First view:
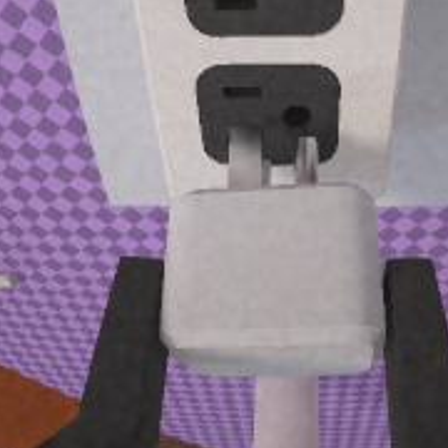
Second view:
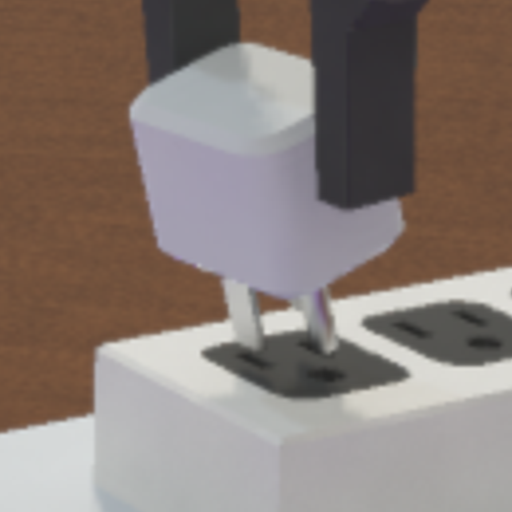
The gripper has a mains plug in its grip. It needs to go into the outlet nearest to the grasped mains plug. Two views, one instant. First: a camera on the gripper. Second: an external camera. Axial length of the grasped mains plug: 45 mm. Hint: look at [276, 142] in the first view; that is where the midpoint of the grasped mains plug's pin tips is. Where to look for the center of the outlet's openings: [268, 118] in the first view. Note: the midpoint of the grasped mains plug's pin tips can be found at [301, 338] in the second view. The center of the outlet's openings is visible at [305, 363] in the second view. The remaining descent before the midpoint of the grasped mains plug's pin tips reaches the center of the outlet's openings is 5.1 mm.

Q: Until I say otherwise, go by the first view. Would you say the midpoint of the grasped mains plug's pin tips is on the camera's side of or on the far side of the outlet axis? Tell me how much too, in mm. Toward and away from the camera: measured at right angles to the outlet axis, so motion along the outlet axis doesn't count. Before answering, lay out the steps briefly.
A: The first view: tip at [276, 142], outlet at [268, 118]
The second view: tip at [301, 338], outlet at [305, 363]
Let g be the gap along the axis, d the offset away from the first view's camera, and s the offset to the right in the first view
s ≈ 1.9 mm
In the first view it looks 4.9 mm out along the axis: 0.62 g + 0.79 d - 0.01 s = 4.9
In the second view it looks 4.0 mm out along the axis: 0.95 g - 0.18 d - 0.27 s = 4.0
Solving: g = 5.2 mm, d = 2.2 mm
Answer: 2.2 mm to the far side
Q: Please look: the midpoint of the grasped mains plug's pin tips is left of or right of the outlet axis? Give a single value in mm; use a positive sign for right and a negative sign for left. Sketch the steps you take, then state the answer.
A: Tip at [276, 142], outlet at [268, 118]
Gap along the axis ≈ 5.1 mm
Pushed straight in, it lands at [277, 127]
Its miss has a component of 8.9 px right
Scale that way ≈ 4.75 px/mm
Offset = 8.9 / 4.75 = 1.9 mm
Answer: 1.9
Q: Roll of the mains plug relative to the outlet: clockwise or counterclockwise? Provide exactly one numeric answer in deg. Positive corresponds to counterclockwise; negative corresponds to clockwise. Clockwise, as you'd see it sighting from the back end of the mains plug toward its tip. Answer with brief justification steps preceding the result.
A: Across its tip, its midline runs from [237, 145] to [316, 140]
Matched to the outlet, that would run from [236, 143] to [316, 142]
So it's rolled about 5° counterclockwise
Answer: 5
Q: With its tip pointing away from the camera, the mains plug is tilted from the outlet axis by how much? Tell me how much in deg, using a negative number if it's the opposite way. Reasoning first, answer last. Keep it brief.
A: If it were straight, the mains plug would be seen about 40° from end-on
It's seen about 56° from end-on
Its back end leans 56 - 40 = 16° away from the camera, so its tip points towards the camera
Answer: -16
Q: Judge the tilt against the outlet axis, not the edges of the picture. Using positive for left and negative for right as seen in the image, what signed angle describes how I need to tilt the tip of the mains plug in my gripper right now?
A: -2°
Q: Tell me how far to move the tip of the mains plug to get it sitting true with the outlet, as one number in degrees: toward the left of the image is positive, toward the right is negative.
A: -2°
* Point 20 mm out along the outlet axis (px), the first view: [264, 185]
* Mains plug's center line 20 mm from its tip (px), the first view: [276, 231]
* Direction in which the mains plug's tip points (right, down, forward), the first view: [-0.02, -0.84, 0.55]
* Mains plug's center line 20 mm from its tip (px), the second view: [278, 229]
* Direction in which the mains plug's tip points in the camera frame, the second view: [0.21, 0.95, 0.25]
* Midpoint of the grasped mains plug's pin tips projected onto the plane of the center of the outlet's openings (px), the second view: [300, 368]
